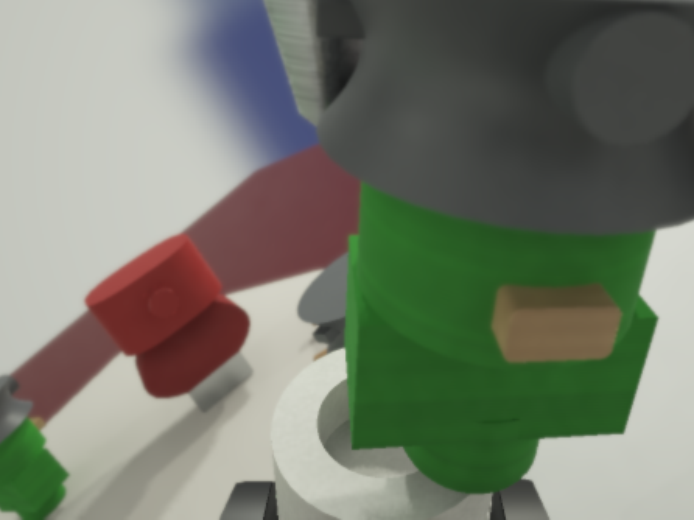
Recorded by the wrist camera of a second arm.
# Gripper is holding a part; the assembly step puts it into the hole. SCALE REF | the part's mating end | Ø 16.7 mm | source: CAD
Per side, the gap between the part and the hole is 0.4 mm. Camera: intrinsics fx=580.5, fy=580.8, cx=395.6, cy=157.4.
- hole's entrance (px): (385, 417)
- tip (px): (465, 433)
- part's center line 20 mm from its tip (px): (487, 296)
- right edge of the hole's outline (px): (453, 422)
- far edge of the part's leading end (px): (463, 385)
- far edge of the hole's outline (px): (390, 368)
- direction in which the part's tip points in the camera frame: [-0.07, 0.92, 0.39]
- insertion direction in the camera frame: [-0.01, 0.92, 0.39]
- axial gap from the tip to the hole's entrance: 2.0 mm
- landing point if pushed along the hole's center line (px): (464, 445)
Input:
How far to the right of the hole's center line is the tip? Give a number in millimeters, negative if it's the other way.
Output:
10.1
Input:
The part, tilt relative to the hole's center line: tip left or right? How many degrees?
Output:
3° left
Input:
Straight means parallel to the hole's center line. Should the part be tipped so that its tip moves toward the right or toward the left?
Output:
Its tip should move toward the right.
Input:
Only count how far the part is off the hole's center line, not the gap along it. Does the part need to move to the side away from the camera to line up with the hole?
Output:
Yes
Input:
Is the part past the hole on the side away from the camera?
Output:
No
